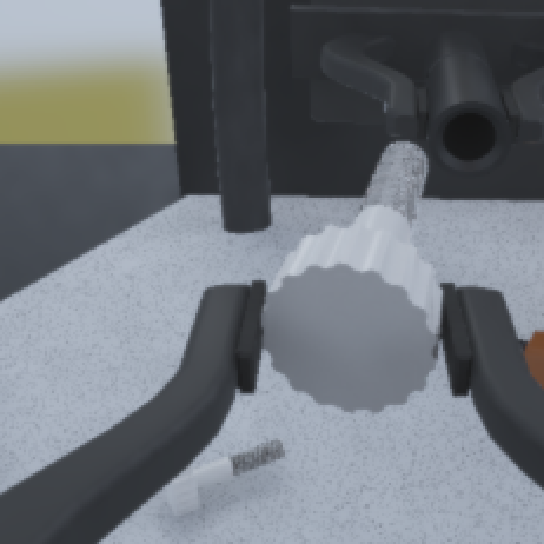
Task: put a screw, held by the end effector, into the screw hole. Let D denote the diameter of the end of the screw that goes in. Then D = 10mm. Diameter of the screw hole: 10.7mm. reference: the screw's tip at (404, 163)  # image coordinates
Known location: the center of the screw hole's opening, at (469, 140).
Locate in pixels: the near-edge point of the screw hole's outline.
(468, 115)

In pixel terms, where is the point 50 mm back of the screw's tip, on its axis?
(355, 311)

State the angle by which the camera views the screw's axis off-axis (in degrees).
26°

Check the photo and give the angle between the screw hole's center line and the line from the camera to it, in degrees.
23°

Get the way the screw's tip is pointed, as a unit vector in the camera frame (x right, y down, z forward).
[0.22, -0.38, 0.90]

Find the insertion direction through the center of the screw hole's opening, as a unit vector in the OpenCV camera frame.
[0.09, -0.39, 0.92]

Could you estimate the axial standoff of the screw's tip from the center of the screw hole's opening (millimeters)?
2 mm

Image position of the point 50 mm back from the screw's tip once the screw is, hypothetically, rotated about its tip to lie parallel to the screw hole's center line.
(400, 315)

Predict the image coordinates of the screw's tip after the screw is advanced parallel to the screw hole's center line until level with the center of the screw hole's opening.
(404, 158)

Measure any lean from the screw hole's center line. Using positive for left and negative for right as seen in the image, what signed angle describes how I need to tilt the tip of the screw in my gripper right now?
7°

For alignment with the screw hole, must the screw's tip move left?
No

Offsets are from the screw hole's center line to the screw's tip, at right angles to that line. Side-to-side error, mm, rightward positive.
-13 mm

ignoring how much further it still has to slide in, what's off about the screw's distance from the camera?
it's too far
